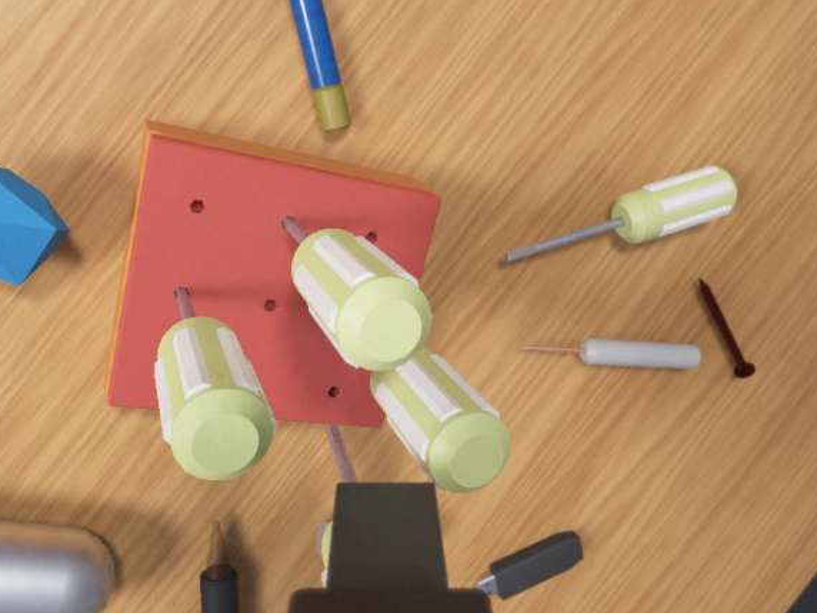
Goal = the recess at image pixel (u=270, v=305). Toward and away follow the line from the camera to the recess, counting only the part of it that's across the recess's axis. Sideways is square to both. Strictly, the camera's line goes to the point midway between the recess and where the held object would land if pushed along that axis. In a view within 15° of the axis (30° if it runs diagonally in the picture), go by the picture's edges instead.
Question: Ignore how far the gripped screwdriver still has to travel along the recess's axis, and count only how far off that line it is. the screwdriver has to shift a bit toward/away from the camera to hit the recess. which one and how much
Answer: toward, 16.4 mm
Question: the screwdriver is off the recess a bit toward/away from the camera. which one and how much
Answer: away, 16.4 mm
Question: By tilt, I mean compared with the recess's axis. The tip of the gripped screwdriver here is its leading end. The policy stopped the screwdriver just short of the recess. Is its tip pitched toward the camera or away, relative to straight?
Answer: Its tip is pitched away from the camera.
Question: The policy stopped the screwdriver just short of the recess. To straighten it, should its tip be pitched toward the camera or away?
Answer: Its tip should be pitched toward the camera.
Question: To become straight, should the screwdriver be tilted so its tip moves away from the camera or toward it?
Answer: It should be tilted so its tip moves toward the camera.
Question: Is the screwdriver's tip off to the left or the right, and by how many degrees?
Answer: The right, 5°
